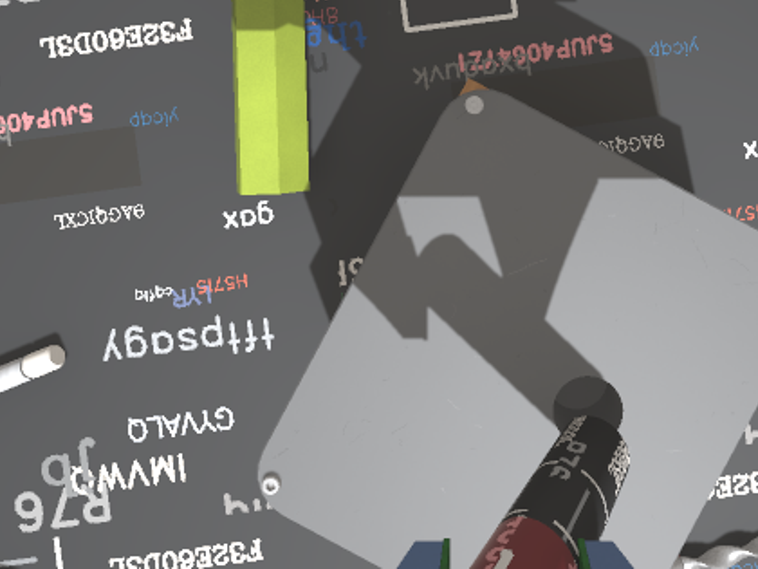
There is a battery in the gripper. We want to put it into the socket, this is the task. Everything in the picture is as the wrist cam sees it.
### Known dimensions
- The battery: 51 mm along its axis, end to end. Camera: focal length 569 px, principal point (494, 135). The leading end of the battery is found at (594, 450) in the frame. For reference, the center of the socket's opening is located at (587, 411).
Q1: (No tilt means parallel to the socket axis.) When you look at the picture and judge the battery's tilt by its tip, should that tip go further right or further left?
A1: The tip should go further left.
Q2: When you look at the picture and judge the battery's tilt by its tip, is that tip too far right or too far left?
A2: The tip is too far right.
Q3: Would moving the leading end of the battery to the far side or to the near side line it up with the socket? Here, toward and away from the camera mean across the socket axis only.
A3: near side
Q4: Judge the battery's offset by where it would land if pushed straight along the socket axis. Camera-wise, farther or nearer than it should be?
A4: Farther
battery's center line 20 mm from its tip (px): (562, 510)
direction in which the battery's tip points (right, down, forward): [0.43, -0.01, 0.90]
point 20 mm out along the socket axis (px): (605, 463)
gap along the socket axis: 8.9 mm
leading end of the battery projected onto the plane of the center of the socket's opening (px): (587, 428)
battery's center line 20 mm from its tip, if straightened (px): (615, 516)
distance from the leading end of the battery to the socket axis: 3.7 mm
